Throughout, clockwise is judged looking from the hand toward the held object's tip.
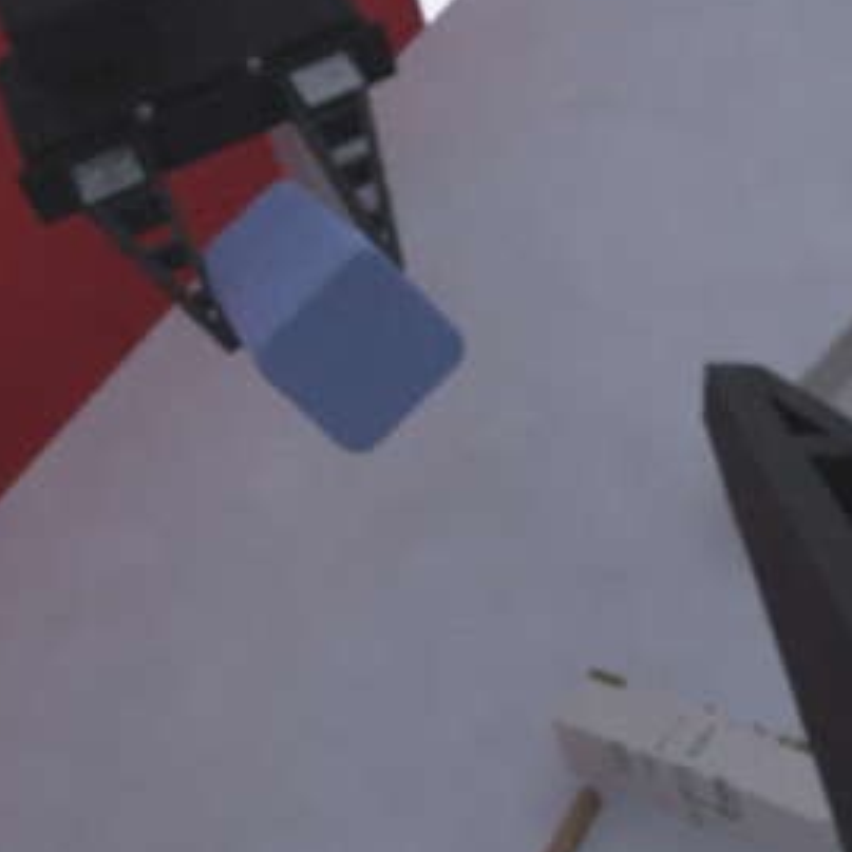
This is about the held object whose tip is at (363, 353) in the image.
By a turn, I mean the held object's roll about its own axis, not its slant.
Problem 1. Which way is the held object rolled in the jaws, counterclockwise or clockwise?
Clockwise
